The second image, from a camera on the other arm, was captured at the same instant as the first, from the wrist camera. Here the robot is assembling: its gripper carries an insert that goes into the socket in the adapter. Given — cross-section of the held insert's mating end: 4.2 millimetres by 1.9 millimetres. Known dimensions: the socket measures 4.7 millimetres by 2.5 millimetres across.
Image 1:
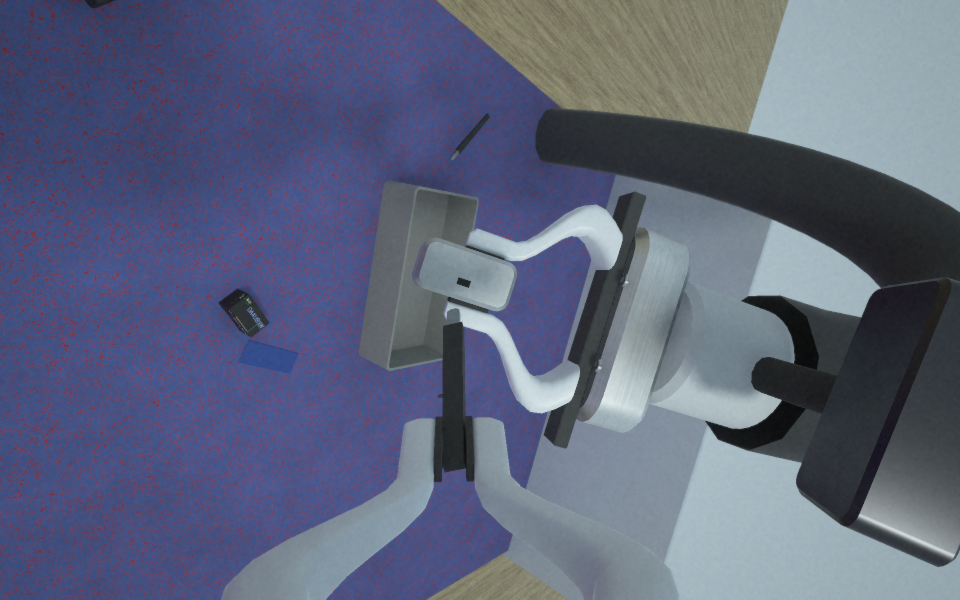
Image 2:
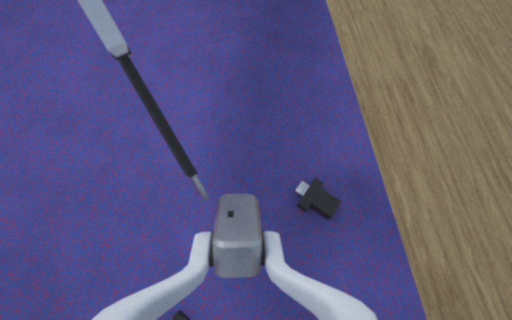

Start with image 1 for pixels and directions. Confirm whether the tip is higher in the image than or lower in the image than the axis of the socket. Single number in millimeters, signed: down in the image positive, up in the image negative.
9.0
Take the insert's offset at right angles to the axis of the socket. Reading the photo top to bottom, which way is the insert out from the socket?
Toward the bottom
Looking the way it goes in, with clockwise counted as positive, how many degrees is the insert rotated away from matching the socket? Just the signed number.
-33.3
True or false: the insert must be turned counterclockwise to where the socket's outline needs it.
False
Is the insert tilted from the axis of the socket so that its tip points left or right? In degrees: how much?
7.8 degrees right
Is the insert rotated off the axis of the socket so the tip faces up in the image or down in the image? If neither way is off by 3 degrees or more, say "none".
Up
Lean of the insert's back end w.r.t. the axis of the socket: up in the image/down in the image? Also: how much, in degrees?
23.2 degrees down
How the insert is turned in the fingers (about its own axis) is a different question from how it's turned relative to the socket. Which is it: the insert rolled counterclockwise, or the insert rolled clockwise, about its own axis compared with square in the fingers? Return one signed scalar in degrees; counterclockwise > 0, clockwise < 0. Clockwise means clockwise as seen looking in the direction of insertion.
13.4
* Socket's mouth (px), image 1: (463, 282)
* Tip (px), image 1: (453, 309)
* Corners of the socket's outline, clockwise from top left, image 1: (458, 277), (471, 281), (468, 288), (456, 283)
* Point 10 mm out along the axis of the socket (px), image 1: (468, 283)
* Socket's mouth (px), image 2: (230, 213)
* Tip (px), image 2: (206, 199)
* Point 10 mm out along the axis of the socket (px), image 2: (230, 193)
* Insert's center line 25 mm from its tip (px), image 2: (175, 146)
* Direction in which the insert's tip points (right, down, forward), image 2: [0.38, 0.84, 0.40]
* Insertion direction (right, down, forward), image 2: [-0.04, 0.91, 0.41]
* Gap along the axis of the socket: 6.2 mm
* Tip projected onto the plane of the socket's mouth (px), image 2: (206, 211)
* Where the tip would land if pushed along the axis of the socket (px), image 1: (451, 308)
